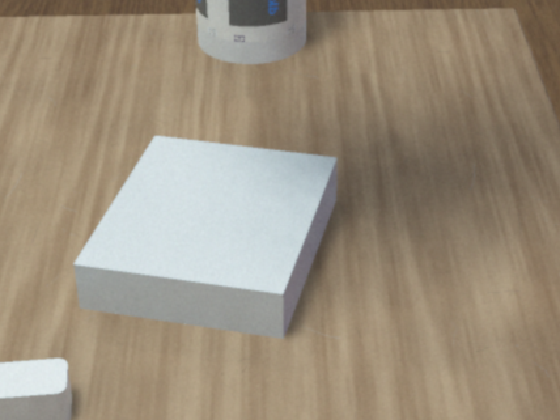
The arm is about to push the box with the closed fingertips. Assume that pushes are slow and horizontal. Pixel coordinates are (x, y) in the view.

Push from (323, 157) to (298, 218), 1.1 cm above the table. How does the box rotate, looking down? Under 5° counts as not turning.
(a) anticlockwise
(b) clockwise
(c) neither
b
